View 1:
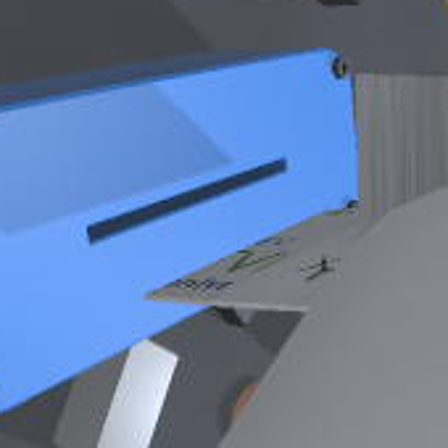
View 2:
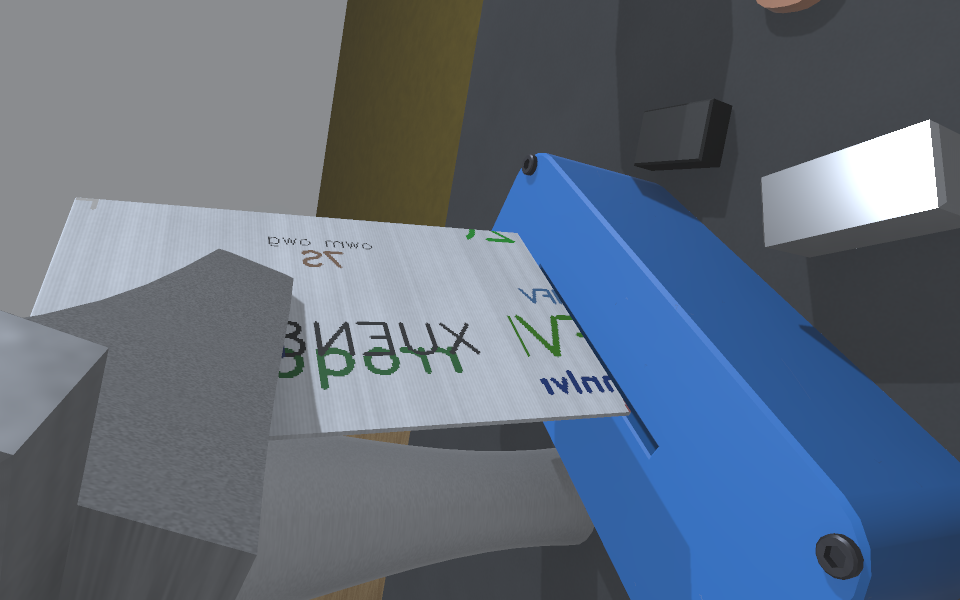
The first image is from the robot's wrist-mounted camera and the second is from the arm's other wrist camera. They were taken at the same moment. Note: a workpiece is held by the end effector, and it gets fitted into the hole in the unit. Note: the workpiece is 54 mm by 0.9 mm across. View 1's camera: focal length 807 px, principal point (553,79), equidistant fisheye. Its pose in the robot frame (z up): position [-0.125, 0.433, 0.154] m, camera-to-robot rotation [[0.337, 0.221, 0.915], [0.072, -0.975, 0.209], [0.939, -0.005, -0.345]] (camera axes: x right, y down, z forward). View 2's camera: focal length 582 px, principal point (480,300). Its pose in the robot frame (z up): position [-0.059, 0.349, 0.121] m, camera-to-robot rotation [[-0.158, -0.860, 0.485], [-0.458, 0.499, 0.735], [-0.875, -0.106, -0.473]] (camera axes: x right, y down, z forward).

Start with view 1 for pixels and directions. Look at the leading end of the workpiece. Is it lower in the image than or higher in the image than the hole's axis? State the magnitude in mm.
Lower, 9 mm
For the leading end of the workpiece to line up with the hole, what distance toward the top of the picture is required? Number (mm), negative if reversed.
9
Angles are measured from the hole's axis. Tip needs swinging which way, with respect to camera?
Toward the camera.
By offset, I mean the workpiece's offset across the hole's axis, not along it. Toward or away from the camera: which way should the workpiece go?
Toward the camera
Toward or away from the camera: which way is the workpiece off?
Away from the camera
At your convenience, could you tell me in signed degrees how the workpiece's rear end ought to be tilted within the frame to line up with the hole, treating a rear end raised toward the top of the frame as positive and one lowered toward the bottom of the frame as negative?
-6°
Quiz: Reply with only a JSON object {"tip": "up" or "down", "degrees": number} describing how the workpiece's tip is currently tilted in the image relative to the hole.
{"tip": "down", "degrees": 6}
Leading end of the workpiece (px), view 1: (246,249)
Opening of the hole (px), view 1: (198,195)
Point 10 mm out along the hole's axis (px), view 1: (235,199)
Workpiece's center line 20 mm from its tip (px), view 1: (329,249)
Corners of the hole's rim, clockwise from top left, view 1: (87,227), (284,158), (286,170), (90,242)
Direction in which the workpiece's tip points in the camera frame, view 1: [-0.93, 0.11, 0.35]
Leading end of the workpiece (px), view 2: (564,309)
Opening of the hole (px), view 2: (586,346)
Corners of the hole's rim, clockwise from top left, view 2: (540,266), (656,446), (649,456), (535,274)
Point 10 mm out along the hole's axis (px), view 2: (548,343)
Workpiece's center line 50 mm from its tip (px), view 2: (305,303)
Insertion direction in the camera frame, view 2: [0.87, 0.11, 0.47]
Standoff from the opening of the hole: 11 mm
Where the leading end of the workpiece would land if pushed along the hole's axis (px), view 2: (608,314)
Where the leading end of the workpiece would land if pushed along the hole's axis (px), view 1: (204,242)
